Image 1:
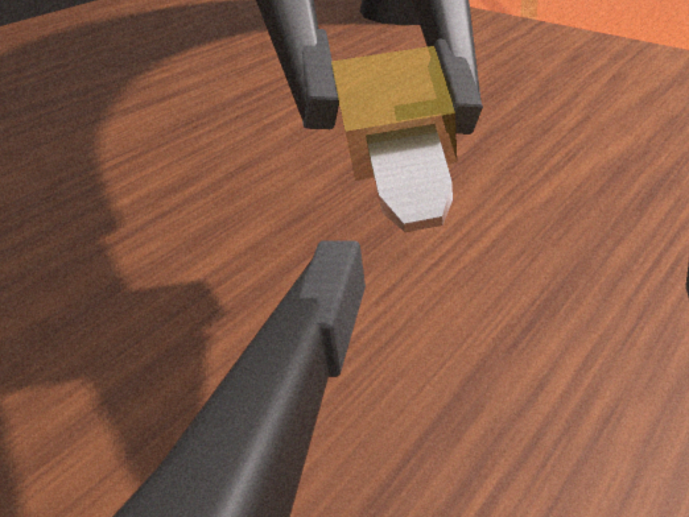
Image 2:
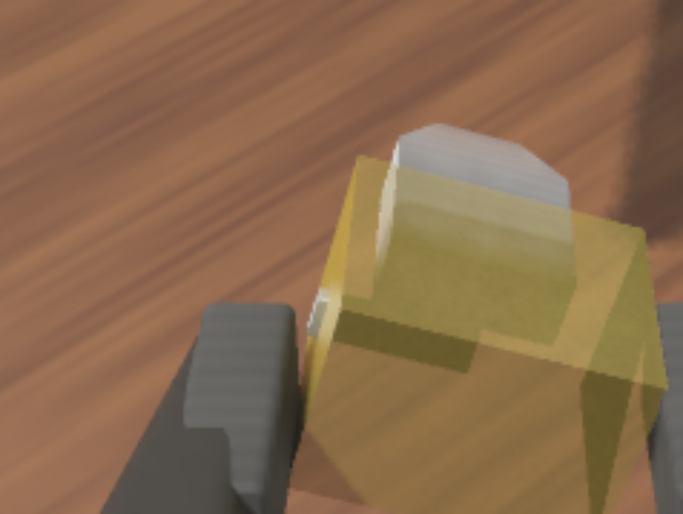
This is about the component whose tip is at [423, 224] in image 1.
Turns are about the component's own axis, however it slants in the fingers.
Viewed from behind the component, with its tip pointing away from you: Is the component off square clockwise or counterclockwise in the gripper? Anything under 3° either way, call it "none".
clockwise
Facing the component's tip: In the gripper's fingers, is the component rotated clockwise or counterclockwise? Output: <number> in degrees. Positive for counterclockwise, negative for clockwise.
17
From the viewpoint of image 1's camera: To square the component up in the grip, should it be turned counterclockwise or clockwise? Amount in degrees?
clockwise, 17°
